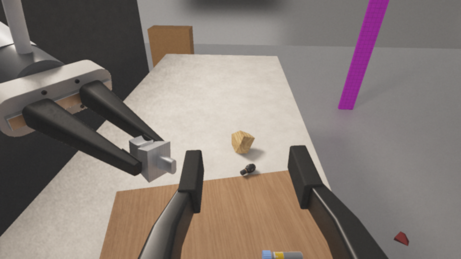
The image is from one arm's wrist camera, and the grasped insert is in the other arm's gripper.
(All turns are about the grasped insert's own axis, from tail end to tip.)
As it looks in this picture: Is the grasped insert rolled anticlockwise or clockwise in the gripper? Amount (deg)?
clockwise, 12.9°
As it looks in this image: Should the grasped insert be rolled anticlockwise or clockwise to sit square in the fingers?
anticlockwise
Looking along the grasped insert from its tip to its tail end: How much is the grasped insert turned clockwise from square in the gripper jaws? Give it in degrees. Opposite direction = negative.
12.9
